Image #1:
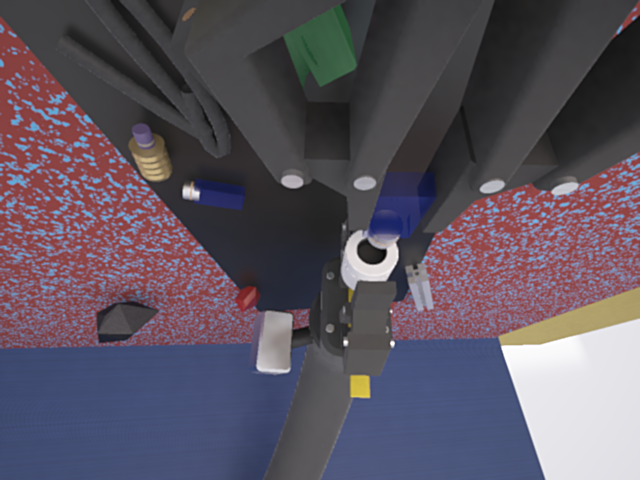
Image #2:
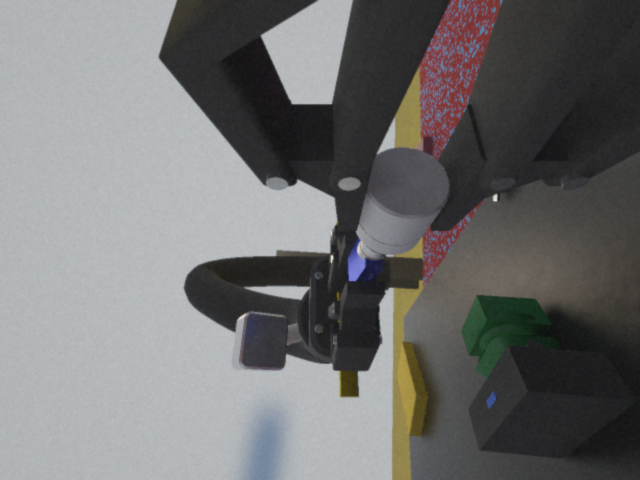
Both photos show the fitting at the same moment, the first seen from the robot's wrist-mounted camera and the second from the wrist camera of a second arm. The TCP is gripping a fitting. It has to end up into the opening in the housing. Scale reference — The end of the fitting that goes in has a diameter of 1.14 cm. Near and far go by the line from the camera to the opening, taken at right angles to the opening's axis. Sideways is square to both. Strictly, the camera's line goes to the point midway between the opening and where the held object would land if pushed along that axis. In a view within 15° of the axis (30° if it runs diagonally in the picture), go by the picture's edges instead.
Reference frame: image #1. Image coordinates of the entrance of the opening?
(371, 250)

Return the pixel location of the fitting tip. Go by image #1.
(382, 234)

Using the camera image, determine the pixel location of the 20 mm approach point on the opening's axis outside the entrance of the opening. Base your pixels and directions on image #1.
(380, 227)

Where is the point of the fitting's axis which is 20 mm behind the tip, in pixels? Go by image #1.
(392, 211)

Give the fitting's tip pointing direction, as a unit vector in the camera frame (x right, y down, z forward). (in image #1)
[0.02, 0.35, 0.94]

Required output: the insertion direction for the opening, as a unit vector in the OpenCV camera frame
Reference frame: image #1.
[-0.01, 0.46, 0.89]

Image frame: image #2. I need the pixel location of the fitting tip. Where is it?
(378, 240)

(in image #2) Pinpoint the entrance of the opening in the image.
(388, 223)

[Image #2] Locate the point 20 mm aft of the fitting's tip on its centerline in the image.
(364, 261)

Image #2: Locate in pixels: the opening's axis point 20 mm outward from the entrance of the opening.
(377, 248)

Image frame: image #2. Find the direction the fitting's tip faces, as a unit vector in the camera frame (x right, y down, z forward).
[0.12, -0.44, -0.89]

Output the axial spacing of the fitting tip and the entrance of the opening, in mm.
15.4

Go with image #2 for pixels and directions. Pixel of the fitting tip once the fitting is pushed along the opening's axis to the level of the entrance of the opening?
(386, 220)

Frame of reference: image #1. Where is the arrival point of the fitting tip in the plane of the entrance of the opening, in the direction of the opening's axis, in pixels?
(375, 252)

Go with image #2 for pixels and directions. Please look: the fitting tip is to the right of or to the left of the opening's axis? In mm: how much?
1.0 mm left

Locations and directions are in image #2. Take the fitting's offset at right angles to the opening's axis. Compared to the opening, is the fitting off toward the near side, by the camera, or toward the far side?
Toward the far side, 1.0 mm.

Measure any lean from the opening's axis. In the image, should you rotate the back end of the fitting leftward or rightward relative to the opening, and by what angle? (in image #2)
Rightward, 5°

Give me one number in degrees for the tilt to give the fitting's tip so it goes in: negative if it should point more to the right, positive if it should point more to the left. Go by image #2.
+5°

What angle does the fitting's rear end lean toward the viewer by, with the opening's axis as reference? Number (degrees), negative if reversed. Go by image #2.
4

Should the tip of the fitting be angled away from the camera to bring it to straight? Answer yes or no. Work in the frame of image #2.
no
